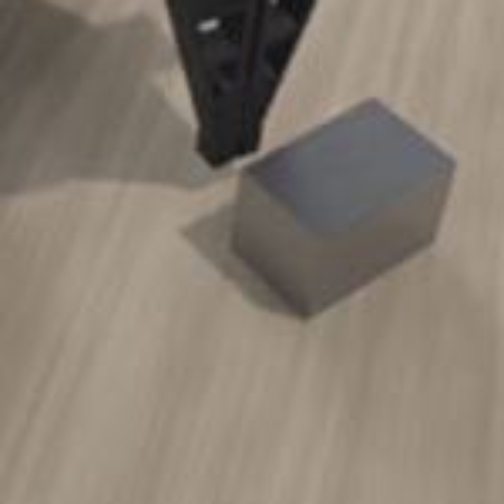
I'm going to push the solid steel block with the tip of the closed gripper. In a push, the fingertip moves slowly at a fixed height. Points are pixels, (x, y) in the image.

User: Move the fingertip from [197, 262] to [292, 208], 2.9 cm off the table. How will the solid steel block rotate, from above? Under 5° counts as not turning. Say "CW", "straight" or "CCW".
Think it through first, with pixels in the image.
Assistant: In the image, it goes mostly right.
The center of mass is at [340, 206]. Projected to the push's height, it's at [346, 177].
The push's line passes through the center of mass.
Pushing right, through the center of mass, slides it with almost no turn.
Answer: straight
